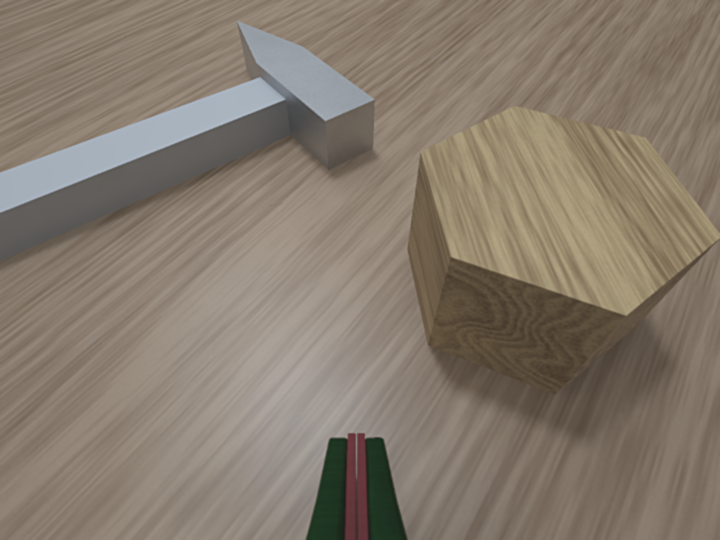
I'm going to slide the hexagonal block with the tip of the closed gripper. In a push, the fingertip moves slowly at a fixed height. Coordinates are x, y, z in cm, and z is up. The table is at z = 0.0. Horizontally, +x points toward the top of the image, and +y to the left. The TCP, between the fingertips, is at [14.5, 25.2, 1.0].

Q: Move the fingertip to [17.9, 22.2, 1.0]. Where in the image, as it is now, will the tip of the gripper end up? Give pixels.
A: [477, 314]

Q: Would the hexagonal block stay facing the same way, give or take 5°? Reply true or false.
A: true
